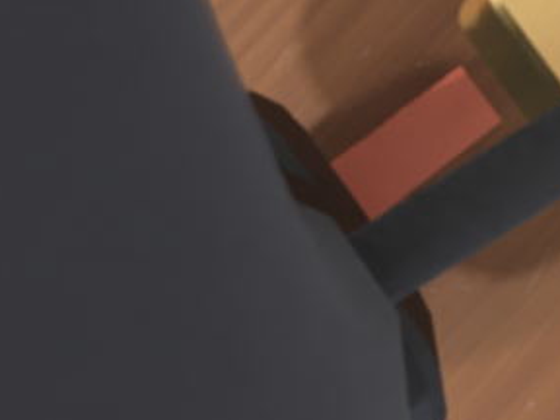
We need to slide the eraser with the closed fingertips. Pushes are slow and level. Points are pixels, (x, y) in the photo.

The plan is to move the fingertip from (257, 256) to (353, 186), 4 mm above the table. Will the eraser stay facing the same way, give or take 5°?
Yes
